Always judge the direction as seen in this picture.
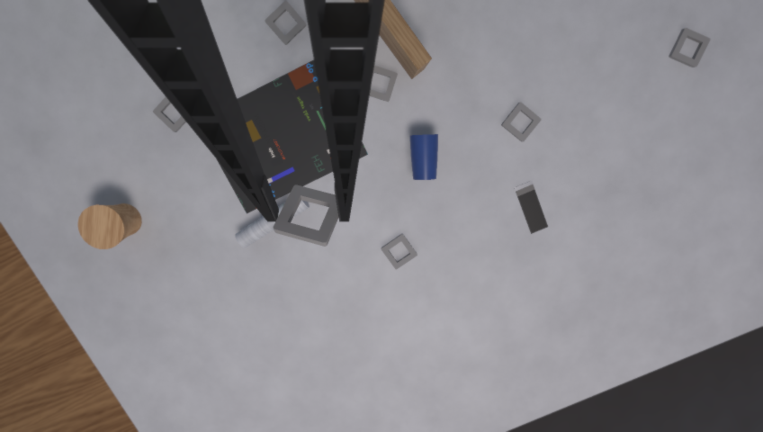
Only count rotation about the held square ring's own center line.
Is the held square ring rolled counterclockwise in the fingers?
no

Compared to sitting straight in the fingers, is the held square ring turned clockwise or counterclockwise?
clockwise
